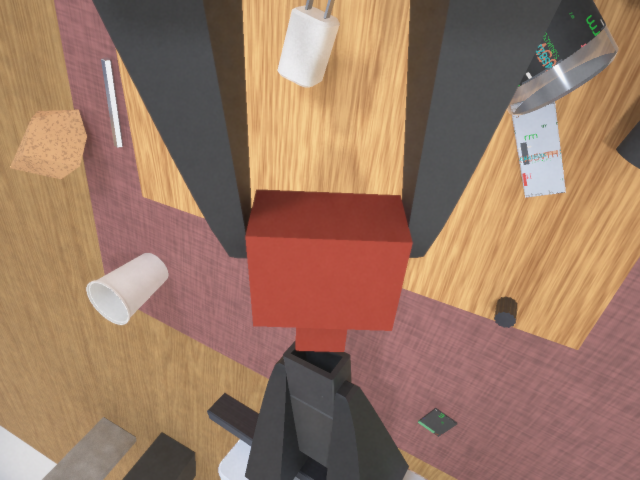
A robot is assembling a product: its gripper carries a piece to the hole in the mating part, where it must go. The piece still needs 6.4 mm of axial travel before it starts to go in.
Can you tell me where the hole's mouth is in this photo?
(316, 355)

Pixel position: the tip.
(320, 342)

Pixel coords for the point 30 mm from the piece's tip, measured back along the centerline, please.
(326, 252)

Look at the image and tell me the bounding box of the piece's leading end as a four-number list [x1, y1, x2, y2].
[296, 333, 343, 352]

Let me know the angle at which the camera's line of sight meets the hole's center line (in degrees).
41°

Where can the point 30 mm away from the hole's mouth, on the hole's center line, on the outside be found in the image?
(306, 264)

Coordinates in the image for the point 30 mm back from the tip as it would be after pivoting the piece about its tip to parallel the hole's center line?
(310, 245)

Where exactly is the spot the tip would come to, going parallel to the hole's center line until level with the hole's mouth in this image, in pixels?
(321, 359)

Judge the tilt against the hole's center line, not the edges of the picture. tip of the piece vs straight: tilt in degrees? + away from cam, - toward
+5°

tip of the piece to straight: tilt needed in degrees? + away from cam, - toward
-5°

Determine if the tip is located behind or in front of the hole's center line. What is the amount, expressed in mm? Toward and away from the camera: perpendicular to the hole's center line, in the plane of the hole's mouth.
in front, 1.7 mm

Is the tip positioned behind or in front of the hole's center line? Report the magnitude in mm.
in front, 1.7 mm

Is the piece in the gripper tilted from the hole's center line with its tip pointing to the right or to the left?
left

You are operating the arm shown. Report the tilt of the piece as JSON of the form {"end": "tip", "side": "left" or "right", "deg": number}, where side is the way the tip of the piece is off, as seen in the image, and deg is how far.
{"end": "tip", "side": "left", "deg": 6}

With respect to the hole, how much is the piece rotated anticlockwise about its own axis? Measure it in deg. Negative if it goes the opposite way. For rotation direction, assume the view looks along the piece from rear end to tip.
+33

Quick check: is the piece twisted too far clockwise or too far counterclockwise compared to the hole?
counterclockwise
